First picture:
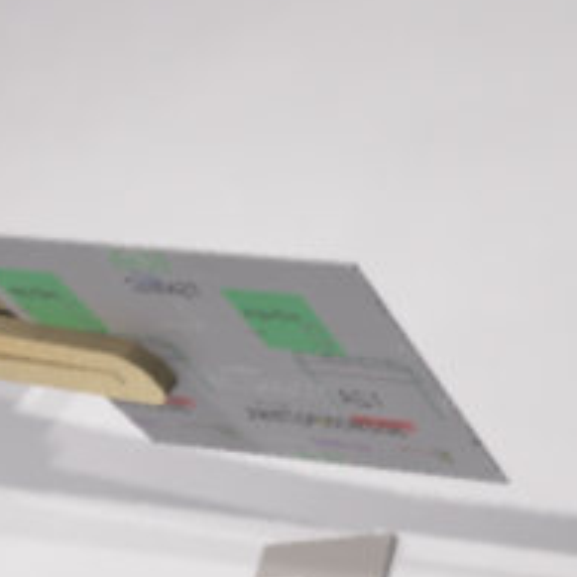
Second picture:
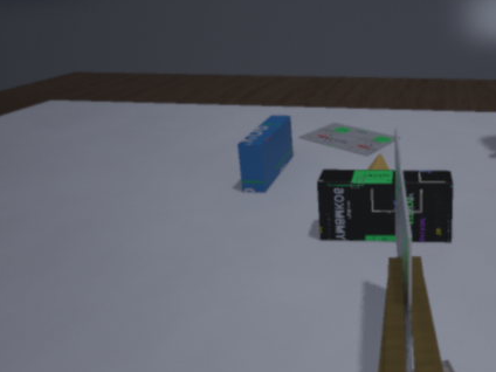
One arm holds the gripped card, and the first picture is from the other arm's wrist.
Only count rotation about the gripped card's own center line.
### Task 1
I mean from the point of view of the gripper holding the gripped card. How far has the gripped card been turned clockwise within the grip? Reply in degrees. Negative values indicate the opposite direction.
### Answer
3

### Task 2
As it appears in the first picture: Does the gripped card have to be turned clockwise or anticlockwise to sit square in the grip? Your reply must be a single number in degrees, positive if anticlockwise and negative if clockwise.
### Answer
-3
